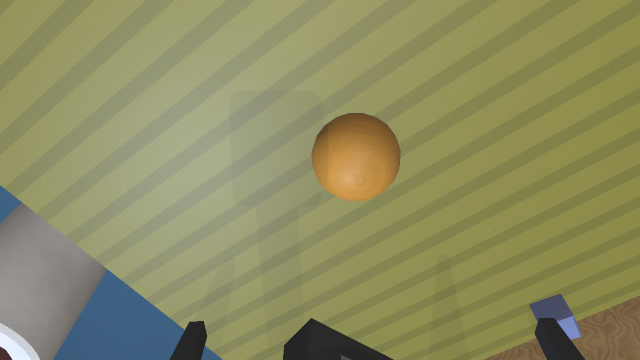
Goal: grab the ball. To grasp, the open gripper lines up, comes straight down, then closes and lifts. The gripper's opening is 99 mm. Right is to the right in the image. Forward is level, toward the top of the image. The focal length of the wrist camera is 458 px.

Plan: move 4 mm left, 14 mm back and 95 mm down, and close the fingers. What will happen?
A finger catches its edge, and pushes it aside.

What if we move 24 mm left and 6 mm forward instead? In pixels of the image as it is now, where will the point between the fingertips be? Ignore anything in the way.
[288, 311]

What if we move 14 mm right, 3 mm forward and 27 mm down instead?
[403, 259]

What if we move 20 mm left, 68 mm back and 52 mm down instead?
[310, 338]
